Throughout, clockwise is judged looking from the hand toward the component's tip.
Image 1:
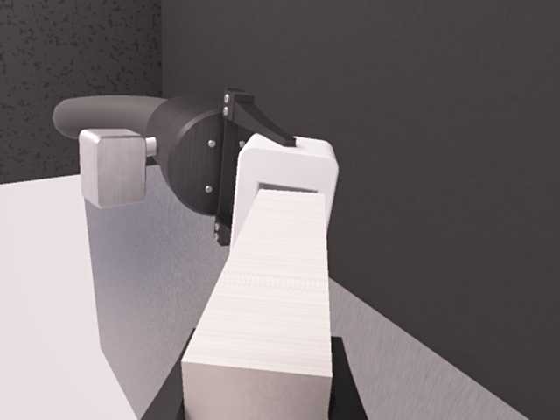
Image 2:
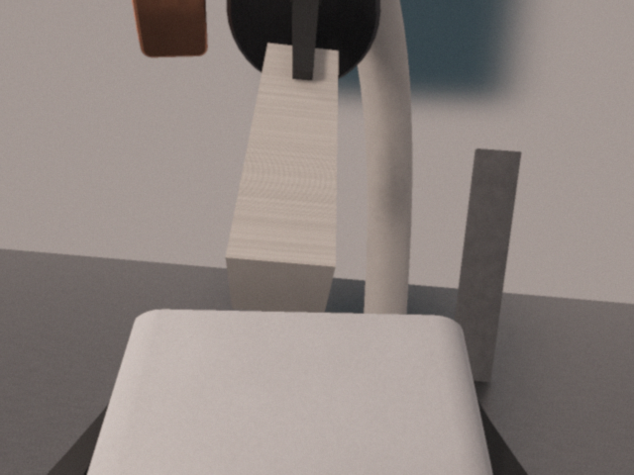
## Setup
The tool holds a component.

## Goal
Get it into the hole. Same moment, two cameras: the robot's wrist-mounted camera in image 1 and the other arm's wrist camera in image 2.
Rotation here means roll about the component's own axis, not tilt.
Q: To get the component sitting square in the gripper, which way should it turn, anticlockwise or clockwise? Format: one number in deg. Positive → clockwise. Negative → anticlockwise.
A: 0
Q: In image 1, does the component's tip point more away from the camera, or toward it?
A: Away
